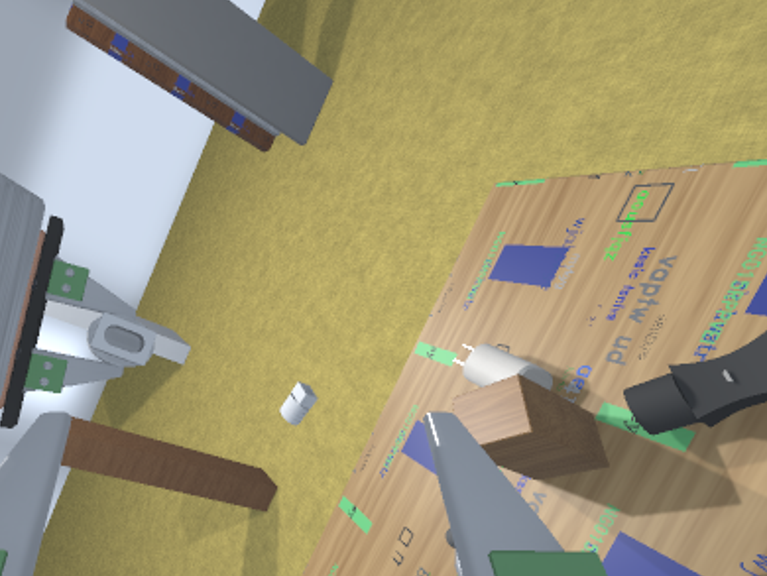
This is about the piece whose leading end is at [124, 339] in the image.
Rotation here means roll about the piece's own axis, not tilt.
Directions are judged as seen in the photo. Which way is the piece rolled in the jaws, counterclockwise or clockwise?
Clockwise
